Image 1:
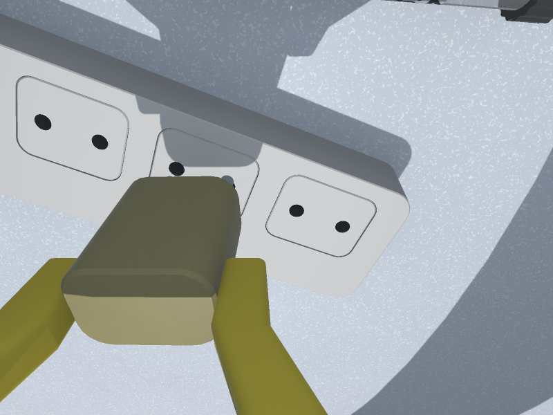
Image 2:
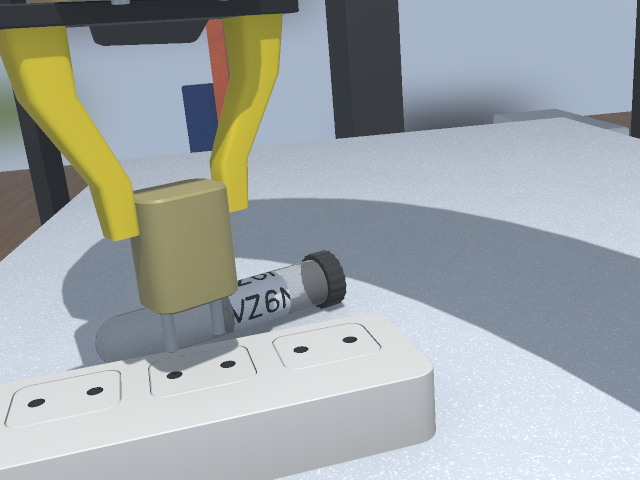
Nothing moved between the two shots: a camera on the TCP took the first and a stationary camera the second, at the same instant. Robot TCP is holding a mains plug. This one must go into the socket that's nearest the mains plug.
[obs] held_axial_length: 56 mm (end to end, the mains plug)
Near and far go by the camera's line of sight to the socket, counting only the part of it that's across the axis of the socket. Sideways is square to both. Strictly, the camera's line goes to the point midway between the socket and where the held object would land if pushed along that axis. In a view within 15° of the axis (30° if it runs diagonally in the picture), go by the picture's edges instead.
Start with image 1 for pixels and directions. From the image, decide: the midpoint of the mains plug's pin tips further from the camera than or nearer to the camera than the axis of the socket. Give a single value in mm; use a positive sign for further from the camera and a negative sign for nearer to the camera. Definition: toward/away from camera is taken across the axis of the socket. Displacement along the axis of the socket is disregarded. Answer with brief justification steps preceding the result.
Image 1: leading end at (199, 180), socket at (202, 177)
Image 2: leading end at (196, 342), socket at (201, 369)
Let g be the gap along the axis, d the offset away from image 1's camera, and s the offset to the right in image 1
s ≈ -0.6 mm
In image 1 it looks 1.3 mm out along the axis: 0.52 g + 0.85 d = 1.3
In image 2 it looks 9.9 mm out along the axis: 0.9 g - 0.44 d - 0.03 s = 9.9
Solving: g = 9.0 mm, d = -4.0 mm
=> -4.0
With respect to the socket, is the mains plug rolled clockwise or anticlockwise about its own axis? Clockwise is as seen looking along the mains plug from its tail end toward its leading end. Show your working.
Across its leading end, its midline runs from (164, 181) to (233, 180)
Matched to the socket, that would run from (164, 169) to (232, 192)
So it's rolled about 23° anticlockwise
=> Anticlockwise
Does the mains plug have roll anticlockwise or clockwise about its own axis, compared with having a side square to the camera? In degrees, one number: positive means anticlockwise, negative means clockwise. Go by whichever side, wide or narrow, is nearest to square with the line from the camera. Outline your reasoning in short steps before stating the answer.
Across its leading end, its midline runs from (164, 181) to (233, 180)
Square to the camera, that would run from (165, 166) to (231, 194)
So it's rolled about 28° anticlockwise
=> 28
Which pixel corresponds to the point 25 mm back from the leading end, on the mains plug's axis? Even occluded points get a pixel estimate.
(180, 224)
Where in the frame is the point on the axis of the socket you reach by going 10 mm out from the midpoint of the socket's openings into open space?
(196, 192)
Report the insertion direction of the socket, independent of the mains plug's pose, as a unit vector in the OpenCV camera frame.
[0.05, -0.54, 0.84]
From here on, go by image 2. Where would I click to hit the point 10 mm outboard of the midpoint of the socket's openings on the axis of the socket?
(197, 344)
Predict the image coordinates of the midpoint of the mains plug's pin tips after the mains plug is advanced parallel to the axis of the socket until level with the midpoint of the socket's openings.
(199, 364)
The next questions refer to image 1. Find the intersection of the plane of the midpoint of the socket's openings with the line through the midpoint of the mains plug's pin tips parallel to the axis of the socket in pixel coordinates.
(204, 168)
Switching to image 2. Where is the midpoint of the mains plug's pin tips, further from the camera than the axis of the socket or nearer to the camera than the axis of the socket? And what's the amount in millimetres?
4.1 mm further
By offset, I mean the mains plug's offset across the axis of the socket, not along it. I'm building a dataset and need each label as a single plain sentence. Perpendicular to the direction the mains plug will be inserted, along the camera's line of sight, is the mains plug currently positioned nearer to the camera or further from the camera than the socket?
It is positioned further from the camera.
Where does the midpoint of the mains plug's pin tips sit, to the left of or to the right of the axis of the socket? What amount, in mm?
0.4 mm left
